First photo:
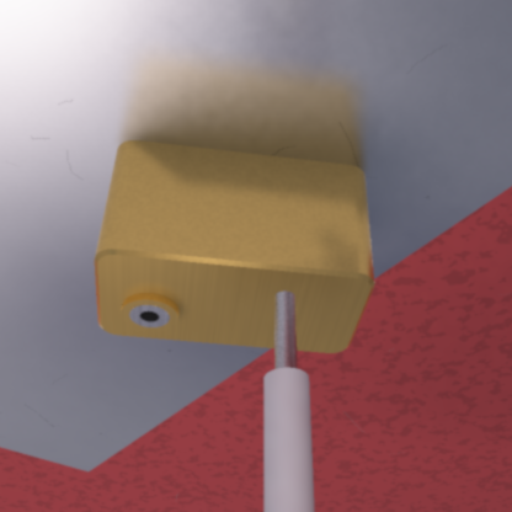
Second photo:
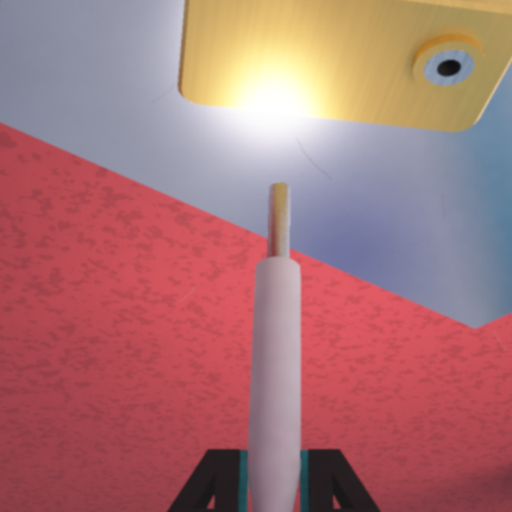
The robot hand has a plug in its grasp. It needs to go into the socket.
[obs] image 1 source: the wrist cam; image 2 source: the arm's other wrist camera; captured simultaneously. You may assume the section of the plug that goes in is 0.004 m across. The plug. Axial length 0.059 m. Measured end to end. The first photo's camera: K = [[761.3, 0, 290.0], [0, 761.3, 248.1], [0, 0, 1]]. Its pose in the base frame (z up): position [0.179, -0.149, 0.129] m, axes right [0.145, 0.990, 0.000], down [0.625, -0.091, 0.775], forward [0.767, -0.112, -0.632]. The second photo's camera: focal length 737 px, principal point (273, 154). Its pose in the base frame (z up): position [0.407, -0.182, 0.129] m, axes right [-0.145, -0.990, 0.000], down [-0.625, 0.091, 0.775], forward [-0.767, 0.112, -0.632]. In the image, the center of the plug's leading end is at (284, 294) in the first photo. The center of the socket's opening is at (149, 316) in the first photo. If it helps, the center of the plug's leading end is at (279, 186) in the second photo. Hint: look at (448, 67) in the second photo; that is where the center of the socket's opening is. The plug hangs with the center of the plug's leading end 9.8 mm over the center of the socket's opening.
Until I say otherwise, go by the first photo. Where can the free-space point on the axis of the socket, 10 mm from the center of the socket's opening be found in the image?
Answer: (144, 355)
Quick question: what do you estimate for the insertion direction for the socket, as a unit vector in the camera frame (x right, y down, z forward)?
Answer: [0.00, -0.78, 0.63]
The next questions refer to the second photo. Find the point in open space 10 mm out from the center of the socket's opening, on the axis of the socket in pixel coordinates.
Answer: (457, 109)
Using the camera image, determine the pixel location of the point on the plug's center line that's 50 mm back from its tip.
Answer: (273, 457)
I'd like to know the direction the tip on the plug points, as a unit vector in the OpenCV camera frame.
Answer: [0.02, -0.77, 0.63]
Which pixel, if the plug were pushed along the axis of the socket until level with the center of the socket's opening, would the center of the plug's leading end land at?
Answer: (279, 146)
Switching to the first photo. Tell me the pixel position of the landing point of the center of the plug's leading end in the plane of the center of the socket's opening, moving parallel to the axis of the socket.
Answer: (284, 254)
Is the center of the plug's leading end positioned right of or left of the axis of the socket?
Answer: Right
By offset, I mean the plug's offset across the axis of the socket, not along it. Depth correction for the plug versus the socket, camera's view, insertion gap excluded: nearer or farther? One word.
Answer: farther
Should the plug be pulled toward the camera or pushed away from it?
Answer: pushed
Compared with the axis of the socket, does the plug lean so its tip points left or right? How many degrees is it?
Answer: Left, 1.2°
